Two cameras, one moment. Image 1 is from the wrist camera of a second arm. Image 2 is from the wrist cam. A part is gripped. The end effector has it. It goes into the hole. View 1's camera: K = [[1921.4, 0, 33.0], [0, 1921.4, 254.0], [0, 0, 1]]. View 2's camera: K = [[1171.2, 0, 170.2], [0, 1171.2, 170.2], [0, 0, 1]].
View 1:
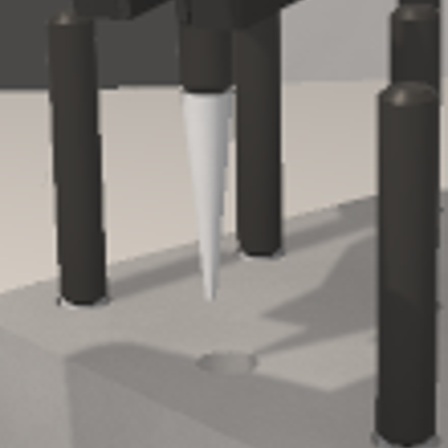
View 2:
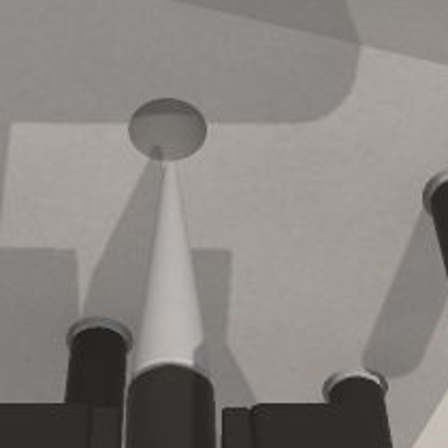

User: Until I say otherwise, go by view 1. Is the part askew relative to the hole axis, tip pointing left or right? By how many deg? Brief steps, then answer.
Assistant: Tip at (211, 297)
30 mm back along its center line: (206, 62)
If it were straight, that would be at (205, 63)
The difference has a component of 1.3 px right
At about 8.28 px/mm, that's 1.3 / 8.28 = 0.2 mm
Its back end leans asin(0.2 / 30) = 0° that way
=> 0°
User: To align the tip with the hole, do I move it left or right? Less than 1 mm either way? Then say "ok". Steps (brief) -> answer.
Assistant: Tip at (211, 297), hole at (227, 362)
Gap along the axis ≈ 9.4 mm
Pushed straight in, it lands at (212, 367)
Its miss has a component of 15.2 px left
Scale that way ≈ 7.87 px/mm
Offset = 15.2 / 7.87 = 1.9 mm
=> right
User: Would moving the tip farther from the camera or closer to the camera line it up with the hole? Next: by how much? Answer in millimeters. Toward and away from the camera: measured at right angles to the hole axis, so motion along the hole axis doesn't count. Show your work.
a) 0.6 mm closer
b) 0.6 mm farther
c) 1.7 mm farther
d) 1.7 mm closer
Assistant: View 1: tip at (211, 297), hole at (227, 362)
View 2: tip at (170, 167), hole at (167, 130)
Let g be the gap along the axis, d the offset away from view 1's camera, and s the offset to the right in view 1
s ≈ -1.9 mm
In view 1 it looks 8.2 mm out along the axis: 0.93 g + 0.36 d = 8.2
In view 2 it looks 0.4 mm across the axis (right is positive): 0.62 d - 0.78 s = 0.4
Solving: g = 9.5 mm, d = -1.7 mm
=> c
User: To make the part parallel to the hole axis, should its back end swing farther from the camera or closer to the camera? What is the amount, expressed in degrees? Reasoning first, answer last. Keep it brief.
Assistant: If it were straight, the part would be seen about 71° from end-on
It's seen about 73° from end-on
Its back end leans 73 - 71 = 2° farther from the camera, so its tip points closer to the camera
=> 2° closer
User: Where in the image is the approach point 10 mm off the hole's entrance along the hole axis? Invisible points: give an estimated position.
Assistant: (226, 288)
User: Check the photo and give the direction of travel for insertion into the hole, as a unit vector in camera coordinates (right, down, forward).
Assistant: [0.05, 0.95, 0.30]
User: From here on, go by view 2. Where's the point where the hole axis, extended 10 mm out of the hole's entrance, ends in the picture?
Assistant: (165, 192)
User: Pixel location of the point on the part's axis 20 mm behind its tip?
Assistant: (170, 323)
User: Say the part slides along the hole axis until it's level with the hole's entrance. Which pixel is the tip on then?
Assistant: (172, 109)
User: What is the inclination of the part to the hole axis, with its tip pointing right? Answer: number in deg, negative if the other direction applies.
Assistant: -1
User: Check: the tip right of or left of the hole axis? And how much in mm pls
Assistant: 0.4 mm right
